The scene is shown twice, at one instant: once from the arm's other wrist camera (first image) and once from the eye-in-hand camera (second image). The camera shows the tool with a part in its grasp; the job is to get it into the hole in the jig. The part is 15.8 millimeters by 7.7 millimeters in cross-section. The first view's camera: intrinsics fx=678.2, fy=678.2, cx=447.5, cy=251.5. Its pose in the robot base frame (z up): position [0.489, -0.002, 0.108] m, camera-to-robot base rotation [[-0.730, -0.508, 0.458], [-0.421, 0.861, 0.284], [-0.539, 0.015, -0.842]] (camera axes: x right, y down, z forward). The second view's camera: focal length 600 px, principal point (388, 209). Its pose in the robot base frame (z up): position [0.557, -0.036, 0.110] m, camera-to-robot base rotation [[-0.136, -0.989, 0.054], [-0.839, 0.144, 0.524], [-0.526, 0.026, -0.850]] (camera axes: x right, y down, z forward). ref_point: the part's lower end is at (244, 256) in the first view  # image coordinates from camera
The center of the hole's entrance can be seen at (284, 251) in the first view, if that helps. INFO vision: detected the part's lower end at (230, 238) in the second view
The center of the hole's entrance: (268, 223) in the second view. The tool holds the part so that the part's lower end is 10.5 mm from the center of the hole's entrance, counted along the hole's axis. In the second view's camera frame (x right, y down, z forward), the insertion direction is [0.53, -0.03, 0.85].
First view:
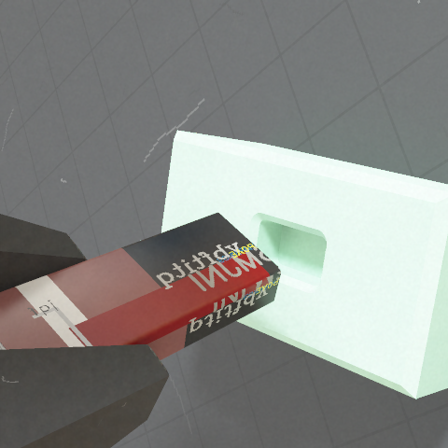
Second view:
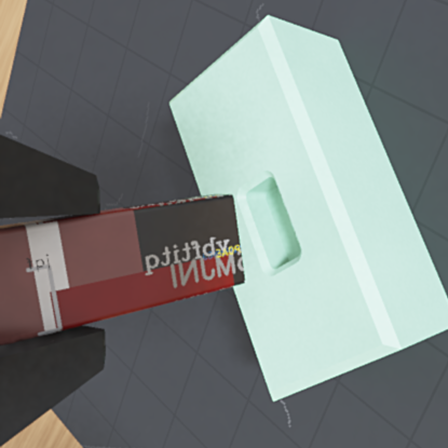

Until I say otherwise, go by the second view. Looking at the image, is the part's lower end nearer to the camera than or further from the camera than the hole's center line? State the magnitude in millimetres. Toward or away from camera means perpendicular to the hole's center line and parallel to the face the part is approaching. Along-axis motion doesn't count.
1 mm nearer

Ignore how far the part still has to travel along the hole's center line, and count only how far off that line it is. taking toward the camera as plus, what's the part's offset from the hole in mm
+1 mm

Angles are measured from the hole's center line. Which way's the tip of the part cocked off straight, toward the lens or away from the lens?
Toward

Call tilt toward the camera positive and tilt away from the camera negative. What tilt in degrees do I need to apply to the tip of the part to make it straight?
-19.6°

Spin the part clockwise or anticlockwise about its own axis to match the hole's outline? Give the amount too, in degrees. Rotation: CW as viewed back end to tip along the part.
24.9° anticlockwise

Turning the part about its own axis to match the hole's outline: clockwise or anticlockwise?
anticlockwise

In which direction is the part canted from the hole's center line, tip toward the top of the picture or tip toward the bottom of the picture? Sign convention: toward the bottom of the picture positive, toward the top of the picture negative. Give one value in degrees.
-6.2

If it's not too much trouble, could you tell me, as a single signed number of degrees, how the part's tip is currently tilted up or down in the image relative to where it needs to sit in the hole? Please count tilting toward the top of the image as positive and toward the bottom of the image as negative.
+6.2°
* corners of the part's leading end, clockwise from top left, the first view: (216, 210), (282, 269), (273, 304), (210, 245)
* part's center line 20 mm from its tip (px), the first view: (127, 308)
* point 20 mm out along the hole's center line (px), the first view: (184, 253)
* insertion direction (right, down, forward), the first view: [0.54, -0.01, 0.84]
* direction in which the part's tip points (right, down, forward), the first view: [0.59, -0.35, 0.73]
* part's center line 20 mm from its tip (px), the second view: (109, 262)
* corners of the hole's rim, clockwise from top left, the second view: (239, 194), (268, 174), (298, 254), (267, 272)
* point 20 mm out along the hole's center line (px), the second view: (182, 229)
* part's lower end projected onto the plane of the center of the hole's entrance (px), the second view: (271, 234)
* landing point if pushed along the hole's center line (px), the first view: (293, 255)

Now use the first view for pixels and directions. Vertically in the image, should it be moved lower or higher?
Higher
